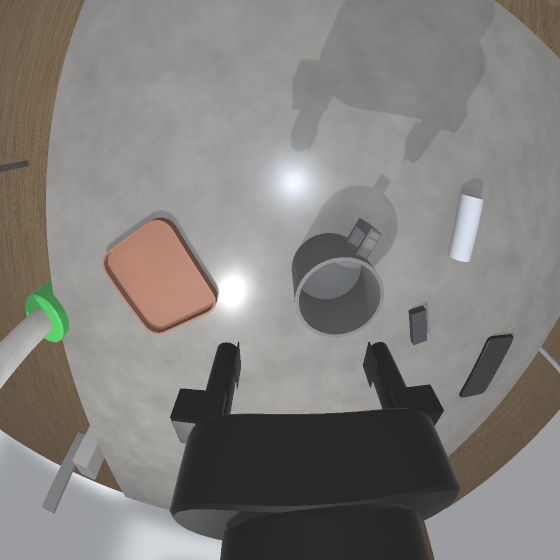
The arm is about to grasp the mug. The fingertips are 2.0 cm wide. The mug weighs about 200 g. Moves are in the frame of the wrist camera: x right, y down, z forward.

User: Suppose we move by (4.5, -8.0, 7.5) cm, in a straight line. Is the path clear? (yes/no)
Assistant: yes

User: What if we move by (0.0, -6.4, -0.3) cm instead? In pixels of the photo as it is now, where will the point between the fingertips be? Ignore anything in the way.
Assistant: (305, 248)

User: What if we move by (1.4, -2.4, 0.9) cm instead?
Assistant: (325, 314)

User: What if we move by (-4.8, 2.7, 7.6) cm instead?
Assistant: (242, 361)

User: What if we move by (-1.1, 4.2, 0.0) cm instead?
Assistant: (286, 416)

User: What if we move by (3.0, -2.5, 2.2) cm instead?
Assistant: (344, 311)

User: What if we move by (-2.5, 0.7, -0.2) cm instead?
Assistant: (263, 366)

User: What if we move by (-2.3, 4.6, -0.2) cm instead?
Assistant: (266, 423)

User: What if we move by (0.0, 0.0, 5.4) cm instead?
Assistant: (298, 337)
